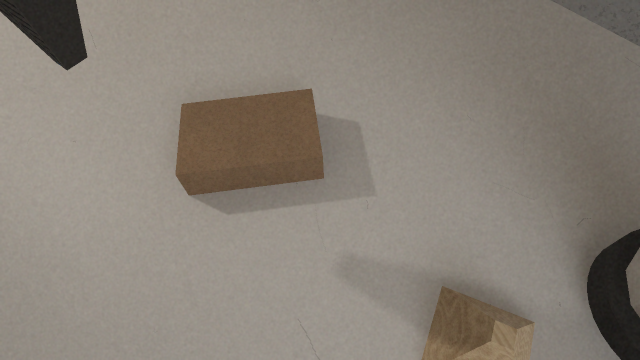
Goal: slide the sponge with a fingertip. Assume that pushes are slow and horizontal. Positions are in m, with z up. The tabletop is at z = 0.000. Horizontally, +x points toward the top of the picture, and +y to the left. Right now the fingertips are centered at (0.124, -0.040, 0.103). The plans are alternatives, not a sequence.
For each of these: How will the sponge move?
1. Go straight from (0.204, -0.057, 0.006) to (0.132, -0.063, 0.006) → It slides, and turns counterclockwise by about 40° (seen from above).
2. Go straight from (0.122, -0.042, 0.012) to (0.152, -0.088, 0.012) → It slides, and turns clockwise by about 10° (seen from above).
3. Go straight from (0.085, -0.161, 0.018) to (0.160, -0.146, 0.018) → It slides, and turns counterclockwise by about 40° (seen from above).
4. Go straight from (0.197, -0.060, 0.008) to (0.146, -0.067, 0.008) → It slides, and turns counterclockwise by about 30° (seen from above).
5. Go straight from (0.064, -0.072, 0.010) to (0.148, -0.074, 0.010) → It slides, and turns clockwise by about 40° (seen from above).
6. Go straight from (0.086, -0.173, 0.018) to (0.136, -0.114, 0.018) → It slides, and turns counterclockwise by about 15° (seen from above).
